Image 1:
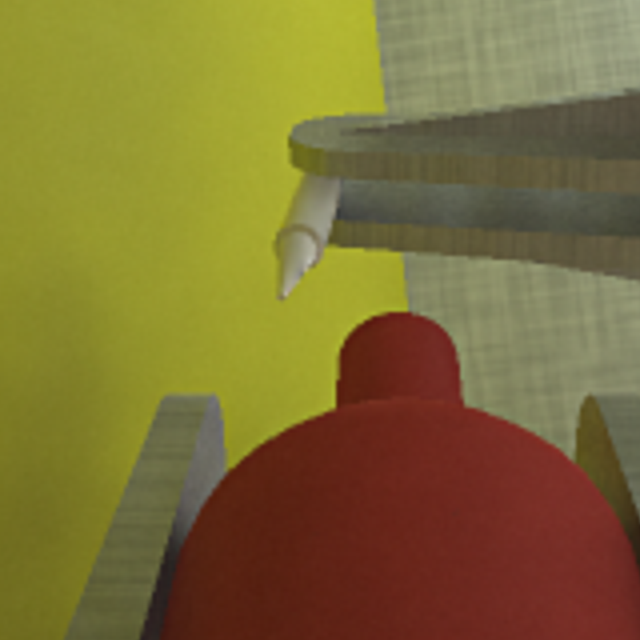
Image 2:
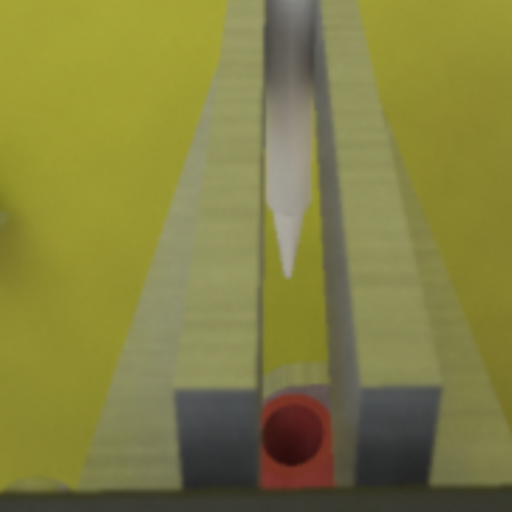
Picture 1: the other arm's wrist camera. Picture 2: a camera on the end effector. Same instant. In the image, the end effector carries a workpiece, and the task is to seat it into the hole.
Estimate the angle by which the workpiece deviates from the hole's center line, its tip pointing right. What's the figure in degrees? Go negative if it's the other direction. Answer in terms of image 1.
-4
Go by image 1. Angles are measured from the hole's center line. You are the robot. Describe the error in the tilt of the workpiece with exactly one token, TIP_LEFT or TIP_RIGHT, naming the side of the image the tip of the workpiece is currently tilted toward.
TIP_LEFT
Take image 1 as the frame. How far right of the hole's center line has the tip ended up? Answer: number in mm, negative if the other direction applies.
-14.4
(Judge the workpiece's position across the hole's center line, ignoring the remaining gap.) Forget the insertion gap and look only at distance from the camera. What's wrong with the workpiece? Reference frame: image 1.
Too far from the camera.
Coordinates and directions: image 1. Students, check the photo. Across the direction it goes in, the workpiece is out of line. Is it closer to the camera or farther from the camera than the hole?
Farther
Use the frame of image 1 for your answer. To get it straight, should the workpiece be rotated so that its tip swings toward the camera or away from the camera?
Away from the camera
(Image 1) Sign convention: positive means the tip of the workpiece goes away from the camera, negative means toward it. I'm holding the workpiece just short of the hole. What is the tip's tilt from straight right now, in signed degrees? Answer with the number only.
-4
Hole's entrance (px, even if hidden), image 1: (398, 364)
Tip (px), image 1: (281, 297)
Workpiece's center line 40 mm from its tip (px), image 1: (316, 196)
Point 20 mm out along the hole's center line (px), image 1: (395, 283)
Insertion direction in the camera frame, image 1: [0.00, 0.43, -0.90]
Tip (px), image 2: (287, 275)
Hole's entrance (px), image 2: (292, 434)
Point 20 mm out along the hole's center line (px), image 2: (282, 343)
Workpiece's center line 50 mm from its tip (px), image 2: (290, 26)
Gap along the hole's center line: 17.7 mm
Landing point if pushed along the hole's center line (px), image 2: (295, 351)
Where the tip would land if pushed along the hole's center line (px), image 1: (269, 370)
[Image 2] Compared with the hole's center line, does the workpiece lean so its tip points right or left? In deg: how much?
Left, 4°
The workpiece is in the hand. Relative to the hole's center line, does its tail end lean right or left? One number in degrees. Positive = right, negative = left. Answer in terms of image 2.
4
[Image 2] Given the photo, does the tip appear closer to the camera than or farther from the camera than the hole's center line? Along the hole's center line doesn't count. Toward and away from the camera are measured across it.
Farther
